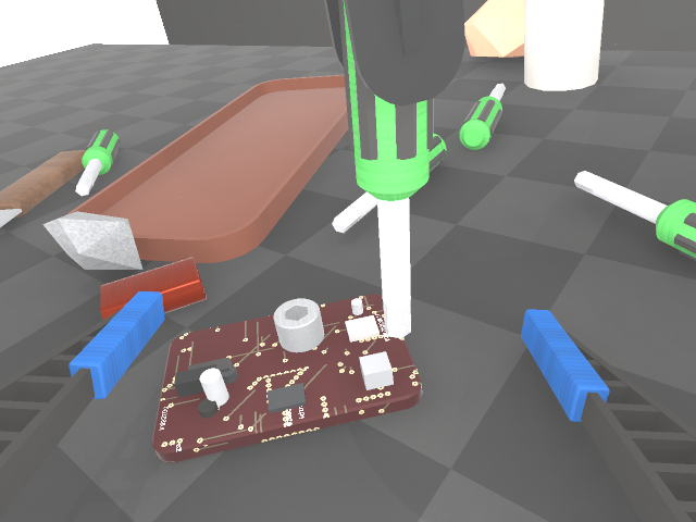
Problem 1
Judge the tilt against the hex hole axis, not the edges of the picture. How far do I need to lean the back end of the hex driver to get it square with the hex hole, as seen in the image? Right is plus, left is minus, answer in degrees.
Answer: -2.9°

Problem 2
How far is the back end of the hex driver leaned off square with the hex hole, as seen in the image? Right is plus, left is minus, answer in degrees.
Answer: 2.9°

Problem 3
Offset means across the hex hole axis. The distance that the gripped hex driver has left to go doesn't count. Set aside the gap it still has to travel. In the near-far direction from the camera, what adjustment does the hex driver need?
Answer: Move it farther from the camera.

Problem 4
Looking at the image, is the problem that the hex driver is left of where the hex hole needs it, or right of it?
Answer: It's right of it.

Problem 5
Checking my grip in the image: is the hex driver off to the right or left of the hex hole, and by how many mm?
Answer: Right, 25.6 mm
